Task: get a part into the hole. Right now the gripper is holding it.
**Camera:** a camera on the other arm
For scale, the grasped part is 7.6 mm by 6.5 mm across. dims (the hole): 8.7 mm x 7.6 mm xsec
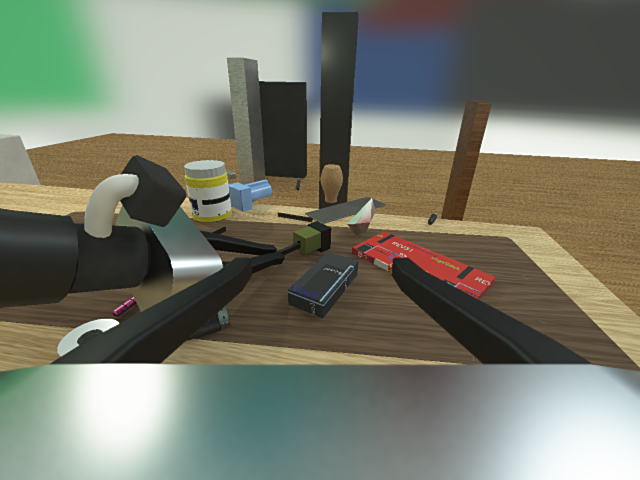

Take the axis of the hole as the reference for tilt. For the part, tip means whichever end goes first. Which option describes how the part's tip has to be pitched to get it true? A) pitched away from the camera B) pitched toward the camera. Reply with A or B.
A
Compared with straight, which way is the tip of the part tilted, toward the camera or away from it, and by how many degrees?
Toward the camera, 9°
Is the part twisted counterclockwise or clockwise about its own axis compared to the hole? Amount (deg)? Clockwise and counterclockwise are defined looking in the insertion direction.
Can't tell exactly from this view: somewhere between 70° clockwise and 4° clockwise. A closer look or another angle would help.
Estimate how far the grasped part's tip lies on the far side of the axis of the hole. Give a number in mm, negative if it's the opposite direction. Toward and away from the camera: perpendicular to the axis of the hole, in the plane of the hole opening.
-2.3
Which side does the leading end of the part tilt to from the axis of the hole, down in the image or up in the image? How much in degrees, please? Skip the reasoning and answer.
Up, 1°
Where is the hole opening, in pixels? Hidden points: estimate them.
(299, 243)
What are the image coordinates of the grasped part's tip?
(299, 244)
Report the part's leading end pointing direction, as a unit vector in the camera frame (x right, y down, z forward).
[0.80, -0.34, 0.49]
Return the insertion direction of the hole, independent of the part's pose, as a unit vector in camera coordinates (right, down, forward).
[0.73, -0.29, 0.62]
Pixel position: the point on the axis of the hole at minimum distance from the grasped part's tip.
(297, 243)
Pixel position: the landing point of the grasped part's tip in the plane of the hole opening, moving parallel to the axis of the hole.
(300, 244)
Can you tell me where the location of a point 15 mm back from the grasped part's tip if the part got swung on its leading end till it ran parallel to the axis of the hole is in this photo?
(289, 248)
